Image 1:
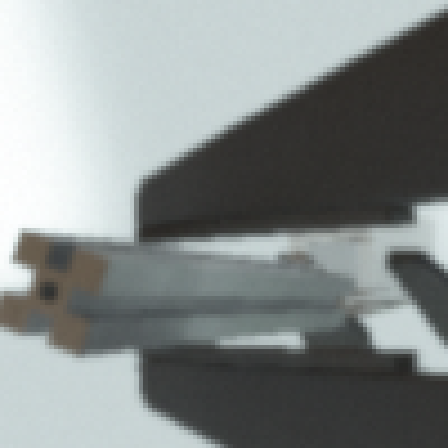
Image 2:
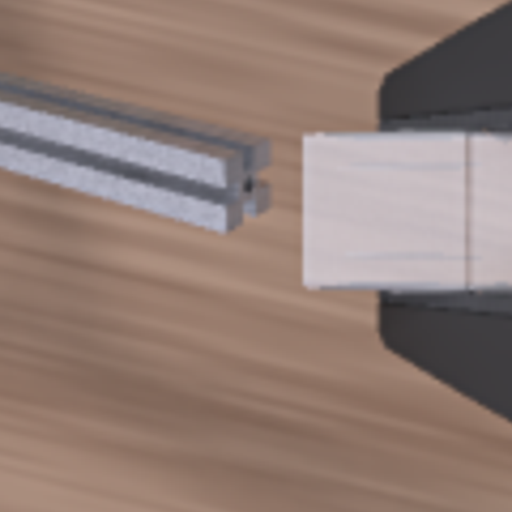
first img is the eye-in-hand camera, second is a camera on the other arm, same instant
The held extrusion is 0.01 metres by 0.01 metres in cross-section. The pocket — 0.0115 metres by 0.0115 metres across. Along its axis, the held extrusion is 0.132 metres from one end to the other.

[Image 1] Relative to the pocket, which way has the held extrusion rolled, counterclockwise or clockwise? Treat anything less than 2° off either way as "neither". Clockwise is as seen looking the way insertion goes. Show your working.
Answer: Across its tip, its midline runs from [318, 319] to [334, 272]
Matched to the pocket, that would run from [326, 320] to [325, 270]
So it's rolled about 20° clockwise
Answer: clockwise
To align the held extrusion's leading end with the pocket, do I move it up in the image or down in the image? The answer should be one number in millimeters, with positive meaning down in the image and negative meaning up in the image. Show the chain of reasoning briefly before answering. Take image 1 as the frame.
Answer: Tip at [326, 295], pocket at [331, 270]
Gap along the axis ≈ 10.3 mm
Pushed straight in, it lands at [346, 291]
Its miss has a component of 23.6 px down in the image
Scale that way ≈ 4.79 px/mm
Offset = 23.6 / 4.79 = 4.9 mm
Answer: -4.9
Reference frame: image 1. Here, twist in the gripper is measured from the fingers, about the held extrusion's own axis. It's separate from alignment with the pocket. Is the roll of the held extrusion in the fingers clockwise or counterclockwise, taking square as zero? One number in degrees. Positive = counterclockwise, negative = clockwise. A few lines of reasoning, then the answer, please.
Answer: Across its tip, its midline runs from [318, 319] to [334, 272]
Square in the fingers, that would run from [326, 320] to [325, 270]
So it's rolled about 20° clockwise
Answer: -20
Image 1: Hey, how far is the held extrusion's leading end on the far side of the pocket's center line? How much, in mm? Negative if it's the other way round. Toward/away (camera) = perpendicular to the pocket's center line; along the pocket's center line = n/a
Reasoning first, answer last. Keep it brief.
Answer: Image 1: tip at [326, 295], pocket at [331, 270]
Image 2: tip at [248, 185], pocket at [335, 211]
Let g be the gap along the axis, d the offset away from image 1's camera, and s the offset downward in image 1
s ≈ 4.9 mm
In image 1 it looks 1.9 mm out along the axis: 0.42 g + 0.91 d - 0.02 s = 1.9
In image 2 it looks 11.2 mm out along the axis: 0.91 g + 0.06 d + 0.41 s = 11.2
Solving: g = 10.3 mm, d = -2.5 mm
Answer: -2.5
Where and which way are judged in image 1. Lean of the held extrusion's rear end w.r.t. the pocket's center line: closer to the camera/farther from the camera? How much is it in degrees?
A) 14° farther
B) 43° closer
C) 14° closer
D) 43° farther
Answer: C
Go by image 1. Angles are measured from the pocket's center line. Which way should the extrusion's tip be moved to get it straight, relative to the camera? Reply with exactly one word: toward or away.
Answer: toward
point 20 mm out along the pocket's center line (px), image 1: [288, 277]
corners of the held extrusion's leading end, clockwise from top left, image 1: [311, 264], [357, 279], [341, 327], [295, 311]
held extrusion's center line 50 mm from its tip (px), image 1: [263, 294]
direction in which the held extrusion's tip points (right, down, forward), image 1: [0.29, -0.01, 0.96]
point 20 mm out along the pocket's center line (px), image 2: [201, 211]
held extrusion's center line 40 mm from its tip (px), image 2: [22, 124]
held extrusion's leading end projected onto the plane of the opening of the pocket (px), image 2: [320, 184]
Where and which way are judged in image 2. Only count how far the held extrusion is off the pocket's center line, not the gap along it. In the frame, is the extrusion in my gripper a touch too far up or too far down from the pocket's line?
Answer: up
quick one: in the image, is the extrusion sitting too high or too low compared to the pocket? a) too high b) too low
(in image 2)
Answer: a
